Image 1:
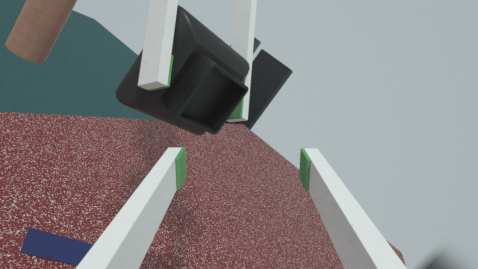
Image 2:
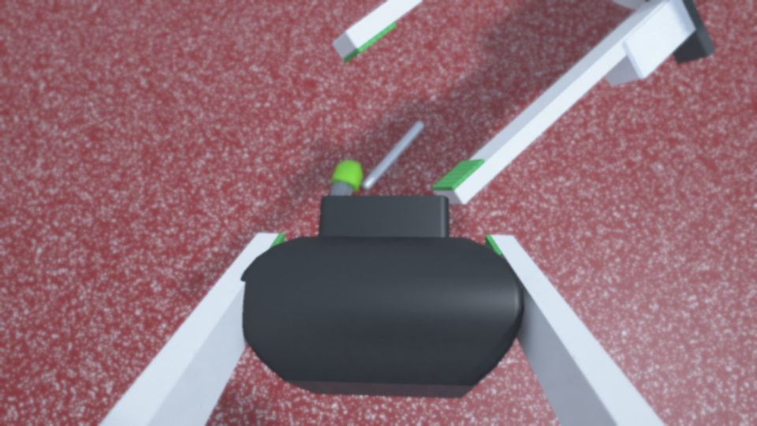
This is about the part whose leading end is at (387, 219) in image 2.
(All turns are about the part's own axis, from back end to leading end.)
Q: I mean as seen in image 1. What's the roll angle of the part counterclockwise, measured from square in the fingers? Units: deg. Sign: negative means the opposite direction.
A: -4

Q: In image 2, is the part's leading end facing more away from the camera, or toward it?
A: Away
